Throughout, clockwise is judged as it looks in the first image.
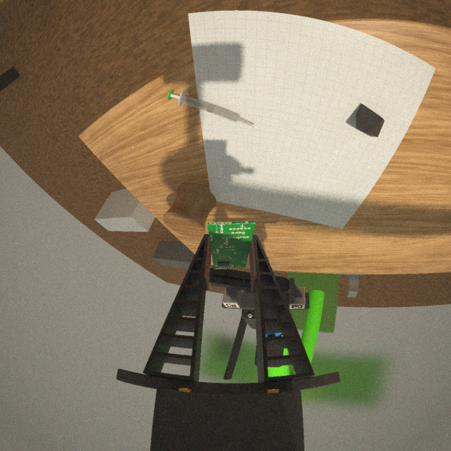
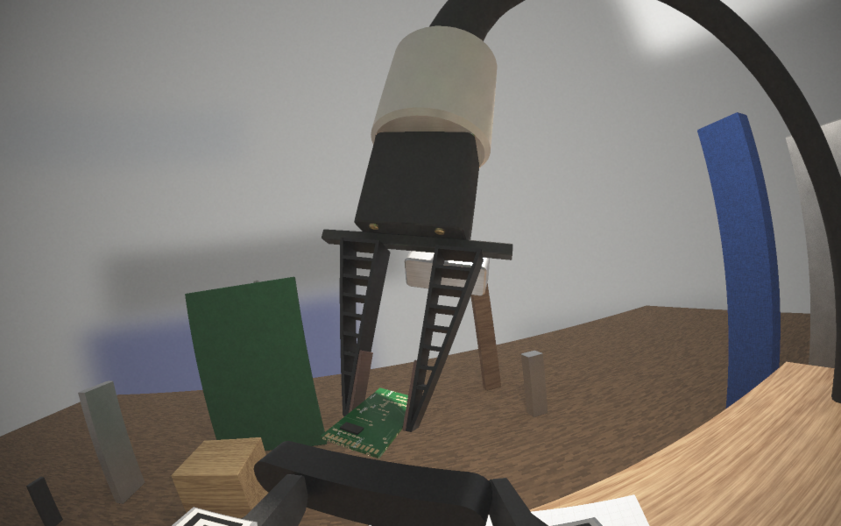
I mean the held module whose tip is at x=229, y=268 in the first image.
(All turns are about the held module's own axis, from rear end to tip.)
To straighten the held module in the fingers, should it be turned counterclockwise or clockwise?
clockwise
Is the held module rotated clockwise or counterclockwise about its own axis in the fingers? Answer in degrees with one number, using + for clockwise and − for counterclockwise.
-4
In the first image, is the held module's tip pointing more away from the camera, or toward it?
away
